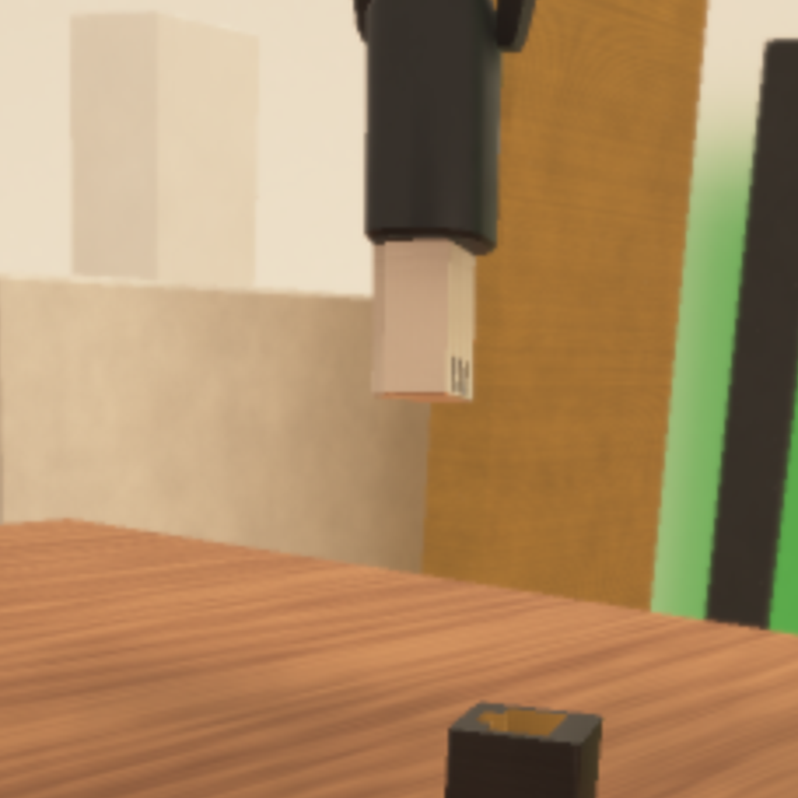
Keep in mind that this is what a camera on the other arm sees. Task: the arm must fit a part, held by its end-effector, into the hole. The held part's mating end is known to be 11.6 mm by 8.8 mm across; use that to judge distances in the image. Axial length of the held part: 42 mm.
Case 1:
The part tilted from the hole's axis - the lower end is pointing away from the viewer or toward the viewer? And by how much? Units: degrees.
toward, 6°
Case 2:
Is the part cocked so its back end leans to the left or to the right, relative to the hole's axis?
left
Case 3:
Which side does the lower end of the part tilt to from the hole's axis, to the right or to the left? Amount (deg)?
right, 2°
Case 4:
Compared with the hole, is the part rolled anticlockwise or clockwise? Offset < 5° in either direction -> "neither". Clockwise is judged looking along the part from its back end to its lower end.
neither
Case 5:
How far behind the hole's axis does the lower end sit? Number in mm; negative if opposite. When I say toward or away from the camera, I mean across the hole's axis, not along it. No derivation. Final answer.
-7.5
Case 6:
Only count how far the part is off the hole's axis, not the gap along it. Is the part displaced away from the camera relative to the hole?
No
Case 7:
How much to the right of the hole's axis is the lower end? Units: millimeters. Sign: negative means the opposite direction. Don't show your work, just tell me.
-13.1
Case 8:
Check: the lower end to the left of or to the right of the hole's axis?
left
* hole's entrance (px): [527, 721]
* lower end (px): [428, 398]
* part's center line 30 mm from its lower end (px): [434, 88]
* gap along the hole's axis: 35.3 mm
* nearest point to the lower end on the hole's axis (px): [551, 402]
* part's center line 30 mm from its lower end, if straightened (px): [445, 83]
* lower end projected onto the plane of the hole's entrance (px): [411, 729]
